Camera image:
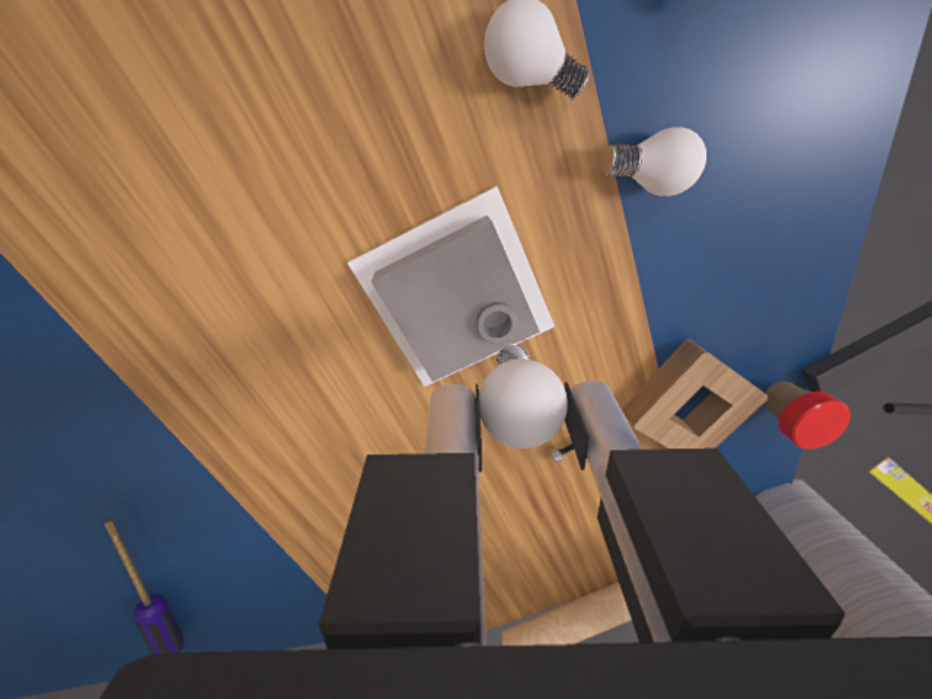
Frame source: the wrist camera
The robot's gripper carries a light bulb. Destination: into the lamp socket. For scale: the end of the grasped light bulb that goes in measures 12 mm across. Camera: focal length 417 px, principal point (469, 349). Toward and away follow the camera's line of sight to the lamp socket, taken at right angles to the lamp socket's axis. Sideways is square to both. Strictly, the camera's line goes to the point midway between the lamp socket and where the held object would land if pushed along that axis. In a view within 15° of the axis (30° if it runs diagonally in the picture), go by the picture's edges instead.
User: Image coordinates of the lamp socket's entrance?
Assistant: (497, 324)
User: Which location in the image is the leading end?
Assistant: (512, 357)
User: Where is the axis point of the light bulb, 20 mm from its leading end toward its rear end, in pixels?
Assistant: (519, 389)
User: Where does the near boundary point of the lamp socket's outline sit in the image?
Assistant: (492, 312)
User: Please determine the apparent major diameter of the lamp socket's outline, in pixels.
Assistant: 29
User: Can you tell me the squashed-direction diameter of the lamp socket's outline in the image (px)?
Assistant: 26
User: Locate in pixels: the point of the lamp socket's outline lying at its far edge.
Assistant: (502, 336)
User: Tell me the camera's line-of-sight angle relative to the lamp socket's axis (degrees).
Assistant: 24.8
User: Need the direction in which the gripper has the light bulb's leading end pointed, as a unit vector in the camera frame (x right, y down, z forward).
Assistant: [-0.01, -0.48, 0.88]
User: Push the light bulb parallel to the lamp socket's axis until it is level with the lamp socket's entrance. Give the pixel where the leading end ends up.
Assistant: (494, 314)
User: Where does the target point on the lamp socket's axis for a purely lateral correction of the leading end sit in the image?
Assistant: (515, 369)
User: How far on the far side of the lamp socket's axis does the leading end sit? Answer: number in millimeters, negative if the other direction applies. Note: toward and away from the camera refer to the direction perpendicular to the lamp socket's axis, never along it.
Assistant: -5.2
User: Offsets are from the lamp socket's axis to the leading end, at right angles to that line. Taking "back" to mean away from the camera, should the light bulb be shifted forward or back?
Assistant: back
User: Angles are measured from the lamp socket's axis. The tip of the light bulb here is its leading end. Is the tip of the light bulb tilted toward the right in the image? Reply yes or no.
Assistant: yes
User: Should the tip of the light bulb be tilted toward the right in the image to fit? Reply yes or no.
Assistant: no
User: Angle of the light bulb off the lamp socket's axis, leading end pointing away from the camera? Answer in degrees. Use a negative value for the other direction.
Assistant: -0.6
